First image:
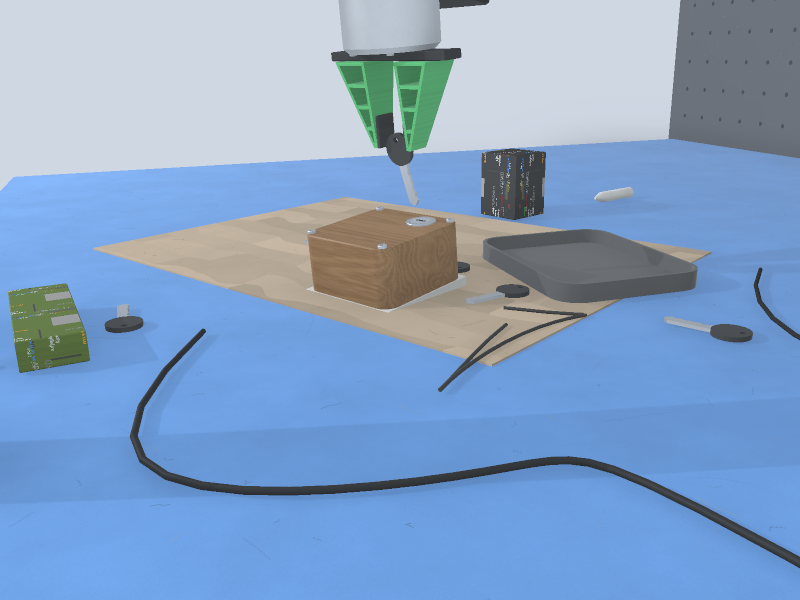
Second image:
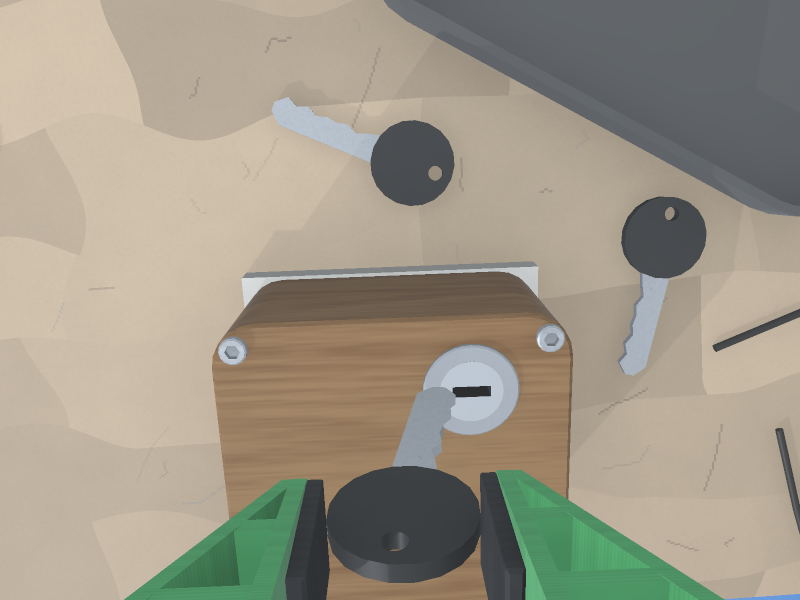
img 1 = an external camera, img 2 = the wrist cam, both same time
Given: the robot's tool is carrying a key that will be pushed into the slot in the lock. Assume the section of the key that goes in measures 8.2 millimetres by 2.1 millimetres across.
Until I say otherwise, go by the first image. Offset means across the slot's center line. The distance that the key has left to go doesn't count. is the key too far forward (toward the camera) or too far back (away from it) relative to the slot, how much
too far back, 8 mm
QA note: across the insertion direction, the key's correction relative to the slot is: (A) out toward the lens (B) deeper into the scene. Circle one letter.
A
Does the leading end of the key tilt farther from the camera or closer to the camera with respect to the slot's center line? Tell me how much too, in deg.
Closer, 4.5°
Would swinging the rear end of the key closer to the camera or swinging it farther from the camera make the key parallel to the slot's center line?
Closer
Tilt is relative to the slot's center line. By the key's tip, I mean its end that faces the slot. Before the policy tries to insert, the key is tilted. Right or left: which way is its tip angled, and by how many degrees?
Right, 12.1 degrees
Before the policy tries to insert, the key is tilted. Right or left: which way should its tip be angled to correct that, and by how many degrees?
Left, 12.1 degrees
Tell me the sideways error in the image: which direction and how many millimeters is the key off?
Left, 3 mm
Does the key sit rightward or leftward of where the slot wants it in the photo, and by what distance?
Leftward, 3 mm
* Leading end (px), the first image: [415, 204]
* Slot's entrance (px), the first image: [420, 220]
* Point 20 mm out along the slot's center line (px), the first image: [418, 192]
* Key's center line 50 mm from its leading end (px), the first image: [395, 136]
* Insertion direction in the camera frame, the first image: [0.07, 0.93, 0.36]
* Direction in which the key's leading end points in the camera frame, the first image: [0.28, 0.92, 0.27]
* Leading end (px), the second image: [439, 391]
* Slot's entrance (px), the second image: [471, 391]
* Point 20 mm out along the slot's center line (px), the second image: [484, 432]
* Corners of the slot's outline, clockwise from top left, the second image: [452, 387], [490, 385], [490, 396], [452, 397]
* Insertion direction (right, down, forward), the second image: [-0.02, -0.26, 0.97]
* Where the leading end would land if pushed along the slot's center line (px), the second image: [436, 374]
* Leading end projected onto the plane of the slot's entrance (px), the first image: [416, 217]
